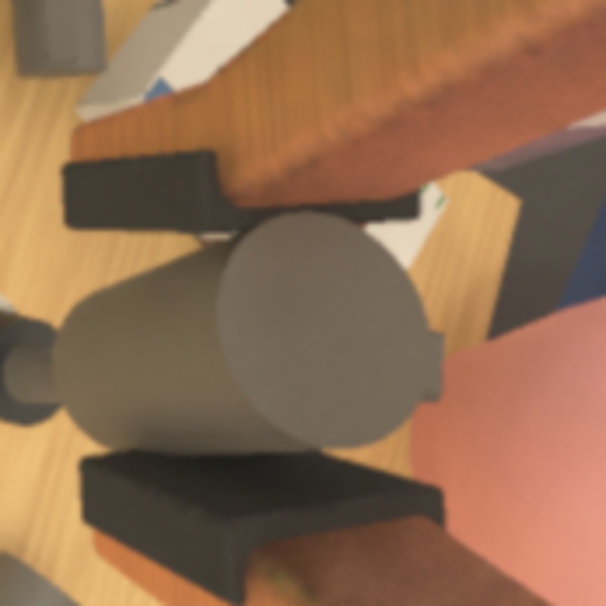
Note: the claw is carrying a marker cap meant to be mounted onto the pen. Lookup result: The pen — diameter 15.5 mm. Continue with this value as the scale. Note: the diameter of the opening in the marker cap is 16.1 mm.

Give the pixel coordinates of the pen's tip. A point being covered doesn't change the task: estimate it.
(75, 383)

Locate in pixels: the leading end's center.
(130, 368)

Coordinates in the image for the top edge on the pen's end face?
(78, 364)

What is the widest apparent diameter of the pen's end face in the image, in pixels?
39

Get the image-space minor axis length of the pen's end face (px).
32

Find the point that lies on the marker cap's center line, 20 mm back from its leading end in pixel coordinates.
(223, 349)

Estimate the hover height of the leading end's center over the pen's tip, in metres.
0.0114

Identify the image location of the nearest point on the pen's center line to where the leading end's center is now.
(134, 398)

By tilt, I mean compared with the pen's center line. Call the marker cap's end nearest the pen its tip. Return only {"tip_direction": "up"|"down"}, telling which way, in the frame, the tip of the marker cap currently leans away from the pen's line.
{"tip_direction": "down"}

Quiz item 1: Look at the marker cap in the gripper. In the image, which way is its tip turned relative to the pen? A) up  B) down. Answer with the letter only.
B

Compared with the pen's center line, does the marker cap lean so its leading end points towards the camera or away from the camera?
away

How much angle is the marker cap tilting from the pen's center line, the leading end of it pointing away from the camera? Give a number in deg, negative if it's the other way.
14

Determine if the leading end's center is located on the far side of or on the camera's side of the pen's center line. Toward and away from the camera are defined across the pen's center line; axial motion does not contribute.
camera's side

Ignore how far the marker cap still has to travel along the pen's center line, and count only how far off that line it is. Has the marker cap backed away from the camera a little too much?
No
